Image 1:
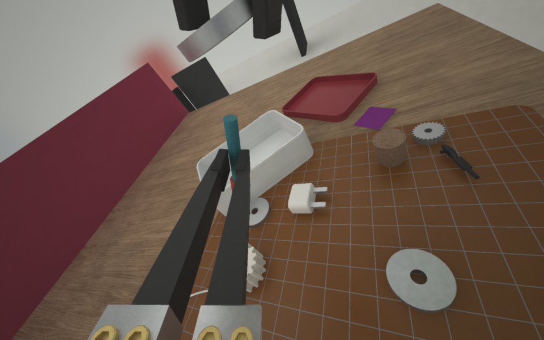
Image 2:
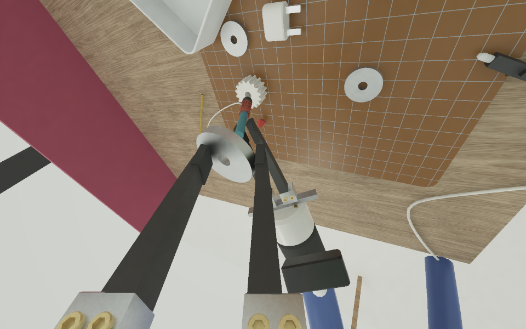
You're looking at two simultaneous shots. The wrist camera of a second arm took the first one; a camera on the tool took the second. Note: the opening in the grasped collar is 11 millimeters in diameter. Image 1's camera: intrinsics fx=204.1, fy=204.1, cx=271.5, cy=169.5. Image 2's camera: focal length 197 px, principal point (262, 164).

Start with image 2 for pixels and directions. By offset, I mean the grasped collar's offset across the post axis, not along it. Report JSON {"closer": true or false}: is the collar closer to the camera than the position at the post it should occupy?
{"closer": true}

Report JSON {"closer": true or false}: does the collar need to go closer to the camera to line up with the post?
{"closer": false}

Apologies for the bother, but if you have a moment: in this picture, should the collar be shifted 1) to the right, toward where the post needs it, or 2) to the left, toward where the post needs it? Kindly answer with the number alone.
1

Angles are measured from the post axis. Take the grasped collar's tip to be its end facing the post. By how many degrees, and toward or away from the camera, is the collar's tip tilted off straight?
22.3 degrees, toward the camera.

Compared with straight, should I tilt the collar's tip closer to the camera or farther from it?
Farther from the camera.

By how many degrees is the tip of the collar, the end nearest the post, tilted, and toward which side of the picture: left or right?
21.9° to the right

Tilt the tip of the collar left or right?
Left

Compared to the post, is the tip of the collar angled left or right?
Right.
